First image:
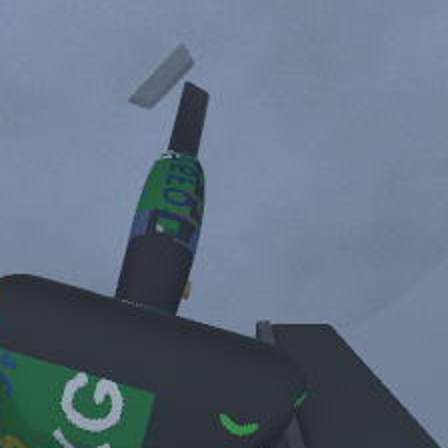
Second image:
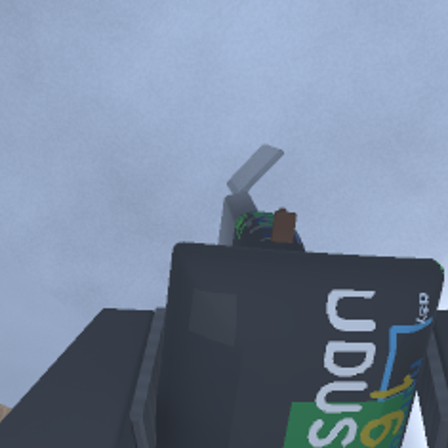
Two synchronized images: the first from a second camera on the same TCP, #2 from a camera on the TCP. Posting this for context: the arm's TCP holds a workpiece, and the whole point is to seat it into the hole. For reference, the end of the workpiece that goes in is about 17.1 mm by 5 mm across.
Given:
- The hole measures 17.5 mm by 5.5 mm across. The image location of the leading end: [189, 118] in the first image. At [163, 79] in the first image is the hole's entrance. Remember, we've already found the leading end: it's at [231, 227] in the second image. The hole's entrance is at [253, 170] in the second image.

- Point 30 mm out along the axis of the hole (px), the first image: [172, 141]
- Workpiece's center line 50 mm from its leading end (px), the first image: [135, 347]
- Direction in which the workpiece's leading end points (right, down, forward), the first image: [0.22, -0.56, 0.80]
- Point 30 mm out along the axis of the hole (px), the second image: [245, 241]
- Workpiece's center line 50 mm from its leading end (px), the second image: [278, 342]
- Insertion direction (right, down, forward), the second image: [0.00, -0.37, 0.93]
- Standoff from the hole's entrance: 0.0230 m
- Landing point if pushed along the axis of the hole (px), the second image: [238, 175]
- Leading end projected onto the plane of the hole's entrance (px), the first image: [179, 74]
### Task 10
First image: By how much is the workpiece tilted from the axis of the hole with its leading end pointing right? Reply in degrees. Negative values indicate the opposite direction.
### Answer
15
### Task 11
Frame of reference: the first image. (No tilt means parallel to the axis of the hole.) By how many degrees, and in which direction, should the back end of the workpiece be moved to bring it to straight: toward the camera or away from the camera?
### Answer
11°, toward the camera
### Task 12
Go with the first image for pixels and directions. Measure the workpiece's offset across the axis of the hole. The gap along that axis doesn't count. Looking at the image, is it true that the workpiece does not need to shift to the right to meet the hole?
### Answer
Yes
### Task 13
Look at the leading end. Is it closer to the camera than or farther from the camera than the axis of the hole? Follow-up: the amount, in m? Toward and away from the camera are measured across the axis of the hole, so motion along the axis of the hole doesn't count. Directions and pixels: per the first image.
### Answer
Closer, 0.0007 m
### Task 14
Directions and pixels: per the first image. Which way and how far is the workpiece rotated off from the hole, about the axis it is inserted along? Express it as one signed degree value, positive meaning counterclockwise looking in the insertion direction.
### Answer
+30°
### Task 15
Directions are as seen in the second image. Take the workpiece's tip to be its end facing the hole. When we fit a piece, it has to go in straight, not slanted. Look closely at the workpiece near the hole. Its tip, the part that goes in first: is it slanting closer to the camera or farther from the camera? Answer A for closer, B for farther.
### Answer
B
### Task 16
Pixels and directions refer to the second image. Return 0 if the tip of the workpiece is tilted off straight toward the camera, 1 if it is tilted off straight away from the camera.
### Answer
1
